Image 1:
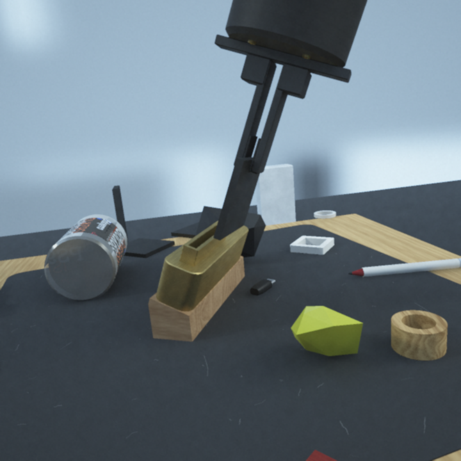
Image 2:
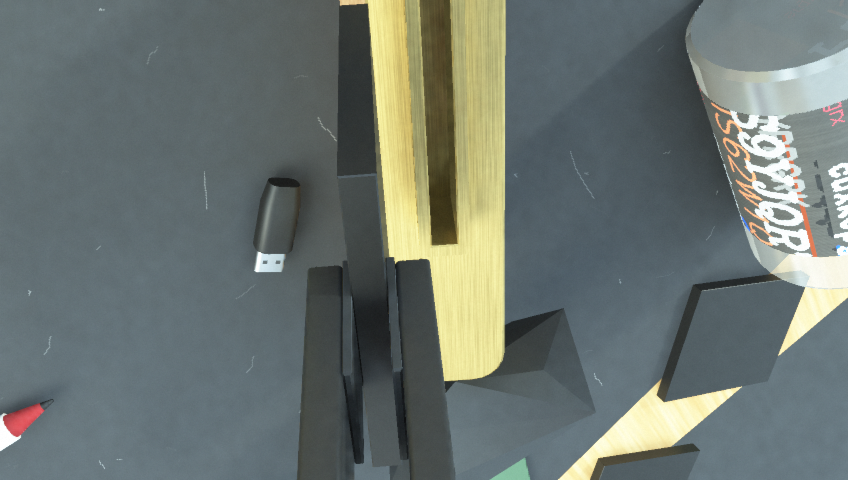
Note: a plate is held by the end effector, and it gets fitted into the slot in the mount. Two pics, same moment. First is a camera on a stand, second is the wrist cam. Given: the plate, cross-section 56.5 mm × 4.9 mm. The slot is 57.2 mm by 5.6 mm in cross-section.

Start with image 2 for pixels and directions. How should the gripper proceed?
Tilt the plate's back end 5° nearer to the camera, pivoting on its leading end. Shift the plate 14.3 mm to the right. Then slide it straight in.
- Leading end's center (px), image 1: [229, 231]
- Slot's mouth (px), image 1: [208, 234]
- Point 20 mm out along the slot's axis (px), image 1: [215, 208]
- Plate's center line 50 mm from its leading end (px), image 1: [250, 161]
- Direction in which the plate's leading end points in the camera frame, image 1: [-0.28, 0.92, 0.26]
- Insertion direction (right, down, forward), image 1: [-0.27, 0.90, 0.35]
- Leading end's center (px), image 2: [367, 146]
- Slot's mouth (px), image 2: [439, 124]
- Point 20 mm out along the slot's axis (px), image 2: [447, 171]
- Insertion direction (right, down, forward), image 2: [-0.05, -0.54, 0.84]
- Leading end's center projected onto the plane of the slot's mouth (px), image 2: [367, 127]
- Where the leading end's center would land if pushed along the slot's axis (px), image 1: [226, 242]
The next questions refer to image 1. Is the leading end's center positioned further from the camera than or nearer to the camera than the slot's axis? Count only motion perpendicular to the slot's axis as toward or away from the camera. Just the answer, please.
Nearer
